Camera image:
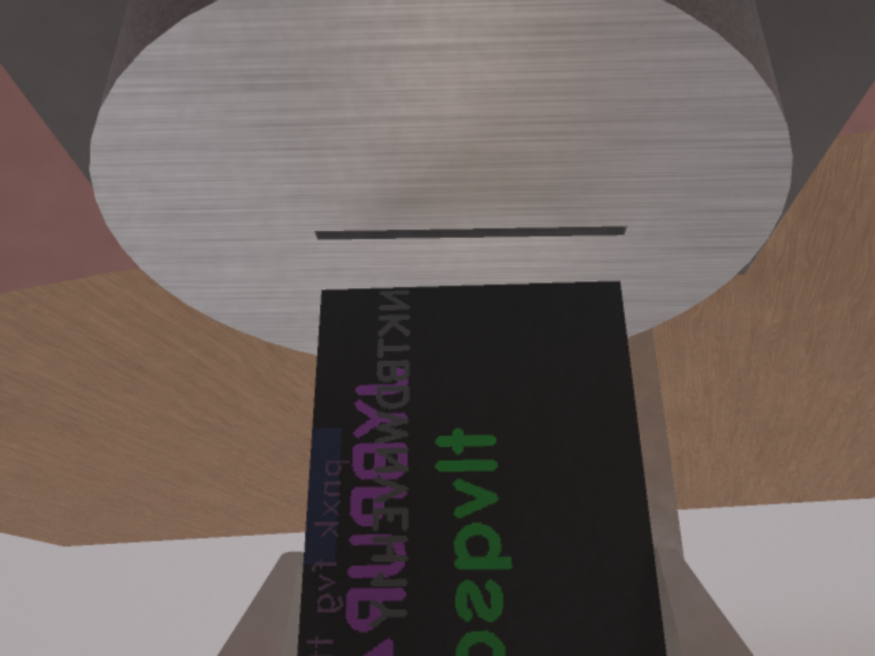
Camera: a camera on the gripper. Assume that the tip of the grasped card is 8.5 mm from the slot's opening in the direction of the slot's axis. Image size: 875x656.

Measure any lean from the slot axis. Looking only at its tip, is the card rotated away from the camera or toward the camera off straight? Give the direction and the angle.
Toward the camera, 2°
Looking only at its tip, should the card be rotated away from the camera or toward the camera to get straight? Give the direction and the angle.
Away from the camera, 2°
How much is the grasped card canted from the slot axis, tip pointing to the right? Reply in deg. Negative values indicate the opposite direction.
-1
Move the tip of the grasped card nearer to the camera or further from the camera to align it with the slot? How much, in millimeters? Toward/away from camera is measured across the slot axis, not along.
Nearer, 4 mm
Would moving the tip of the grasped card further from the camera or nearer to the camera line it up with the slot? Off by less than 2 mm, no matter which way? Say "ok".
Nearer
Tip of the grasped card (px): [469, 285]
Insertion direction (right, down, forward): [0.01, -0.90, 0.44]
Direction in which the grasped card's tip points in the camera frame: [-0.01, -0.91, 0.41]
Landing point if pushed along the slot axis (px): [468, 245]
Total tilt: 2 degrees
